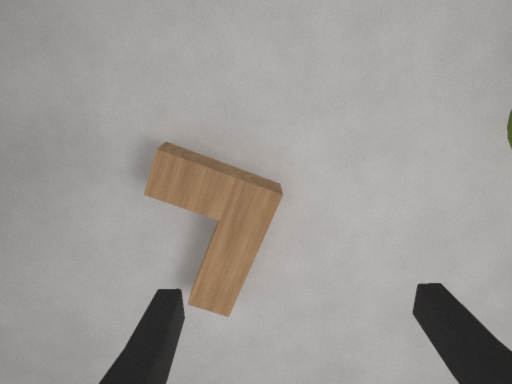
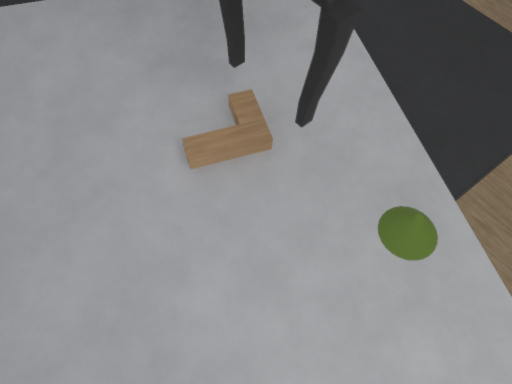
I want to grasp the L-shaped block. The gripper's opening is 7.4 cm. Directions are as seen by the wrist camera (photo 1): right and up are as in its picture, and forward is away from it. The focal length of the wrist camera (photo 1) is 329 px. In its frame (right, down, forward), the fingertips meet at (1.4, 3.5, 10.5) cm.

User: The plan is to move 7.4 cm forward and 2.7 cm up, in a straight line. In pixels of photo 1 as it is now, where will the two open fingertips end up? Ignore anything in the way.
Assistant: (212, 207) and (348, 204)

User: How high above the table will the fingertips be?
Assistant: 1.0 cm

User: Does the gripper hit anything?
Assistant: Yes
